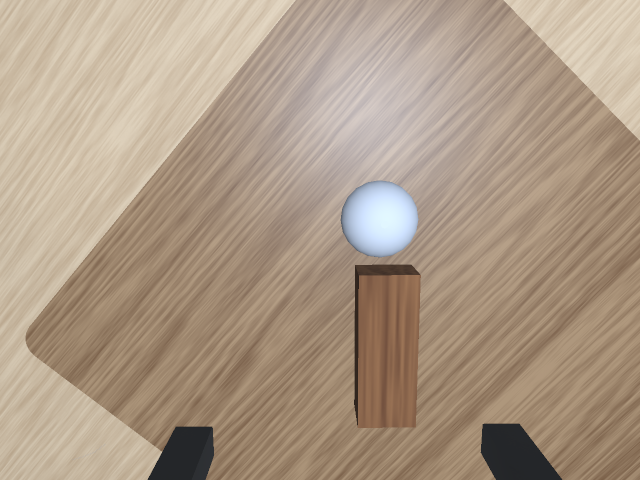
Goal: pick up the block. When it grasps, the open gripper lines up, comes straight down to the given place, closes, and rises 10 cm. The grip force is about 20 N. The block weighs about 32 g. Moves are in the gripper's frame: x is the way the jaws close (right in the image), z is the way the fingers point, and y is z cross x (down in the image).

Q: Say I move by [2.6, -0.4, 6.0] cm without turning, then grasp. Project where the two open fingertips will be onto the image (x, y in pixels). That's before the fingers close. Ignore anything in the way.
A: [296, 354] and [490, 352]

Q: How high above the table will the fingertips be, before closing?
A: 2.6 cm

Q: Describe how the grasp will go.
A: The fingers miss it, and close on air.

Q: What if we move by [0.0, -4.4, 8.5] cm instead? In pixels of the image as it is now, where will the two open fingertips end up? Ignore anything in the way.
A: [247, 263] and [426, 262]
